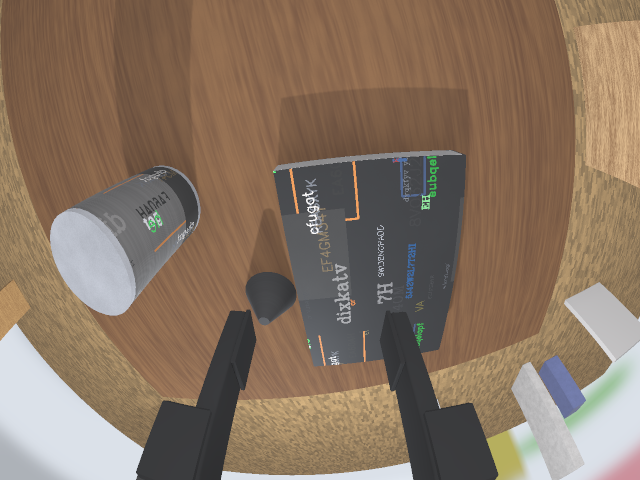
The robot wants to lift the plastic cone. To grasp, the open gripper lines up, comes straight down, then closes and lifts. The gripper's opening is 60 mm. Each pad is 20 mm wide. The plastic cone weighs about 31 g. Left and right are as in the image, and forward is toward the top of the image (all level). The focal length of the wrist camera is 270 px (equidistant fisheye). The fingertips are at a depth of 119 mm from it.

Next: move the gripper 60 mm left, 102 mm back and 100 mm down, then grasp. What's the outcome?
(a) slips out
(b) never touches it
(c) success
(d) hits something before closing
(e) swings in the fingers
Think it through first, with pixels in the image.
Open fingertips: (230, 324) and (288, 328)
Their height above the table: 21 mm
Way in: clear.
Between the pads: nothing. They close 2 mm to the side of it.
Answer: b
